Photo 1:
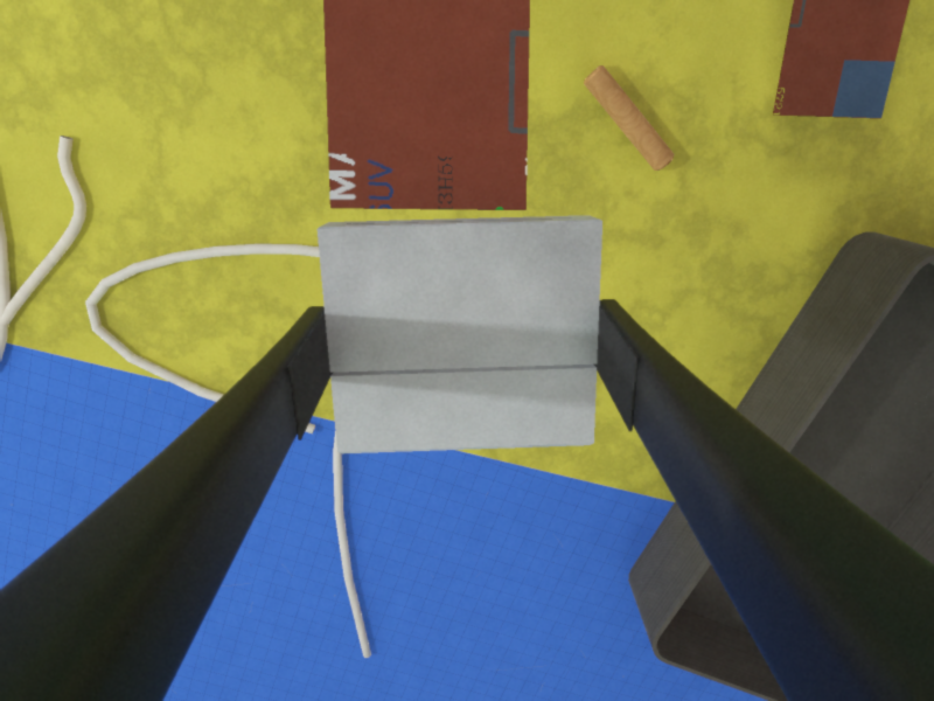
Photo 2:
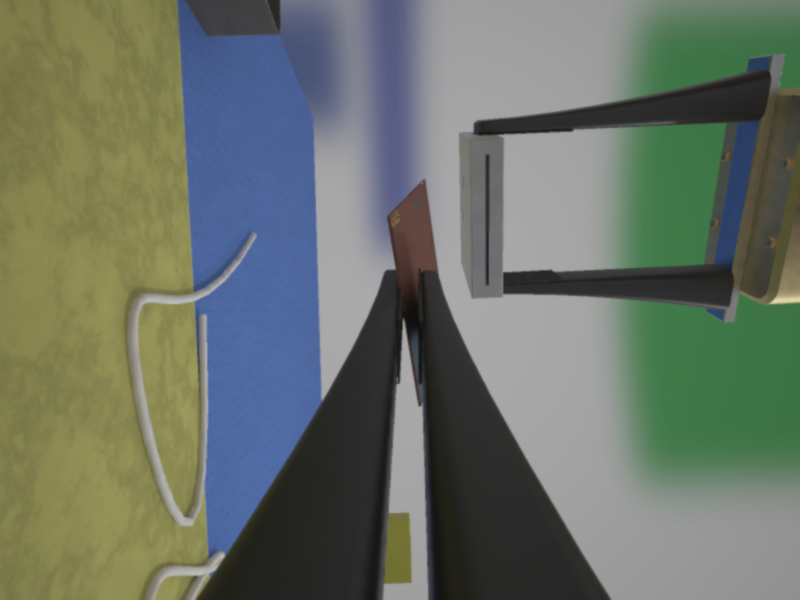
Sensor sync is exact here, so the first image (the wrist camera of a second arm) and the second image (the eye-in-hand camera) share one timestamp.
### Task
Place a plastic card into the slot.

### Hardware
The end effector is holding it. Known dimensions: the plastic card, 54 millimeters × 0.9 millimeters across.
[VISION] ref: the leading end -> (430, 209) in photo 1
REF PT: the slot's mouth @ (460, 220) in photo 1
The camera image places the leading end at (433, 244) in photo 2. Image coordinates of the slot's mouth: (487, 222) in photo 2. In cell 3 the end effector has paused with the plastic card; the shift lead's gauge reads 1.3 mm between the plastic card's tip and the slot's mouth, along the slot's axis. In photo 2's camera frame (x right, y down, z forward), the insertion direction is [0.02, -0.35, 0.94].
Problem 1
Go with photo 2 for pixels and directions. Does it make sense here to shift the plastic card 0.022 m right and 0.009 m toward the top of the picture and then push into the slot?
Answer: Not yet. Tilt the plastic card's rear end 7.0° right, pivoting on its leading end. Twist it 6.0° clockwise, as seen from its rear end. Then make that move, and slide it straight in.
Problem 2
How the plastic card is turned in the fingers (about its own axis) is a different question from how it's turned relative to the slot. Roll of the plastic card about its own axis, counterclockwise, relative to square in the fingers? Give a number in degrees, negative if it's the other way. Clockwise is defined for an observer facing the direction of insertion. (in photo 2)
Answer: 9.6
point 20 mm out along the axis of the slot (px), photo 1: (457, 133)
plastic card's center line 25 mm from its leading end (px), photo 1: (429, 114)
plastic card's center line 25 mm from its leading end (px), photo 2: (427, 259)
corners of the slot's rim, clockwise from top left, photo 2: (485, 156), (489, 156), (489, 283), (485, 283)
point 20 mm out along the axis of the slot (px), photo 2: (494, 234)
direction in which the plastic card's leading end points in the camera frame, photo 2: [0.15, -0.32, 0.94]
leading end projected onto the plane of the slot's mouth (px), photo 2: (433, 243)
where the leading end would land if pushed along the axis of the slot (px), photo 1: (430, 214)
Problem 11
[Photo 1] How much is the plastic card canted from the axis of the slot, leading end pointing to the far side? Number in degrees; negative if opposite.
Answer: -6.9
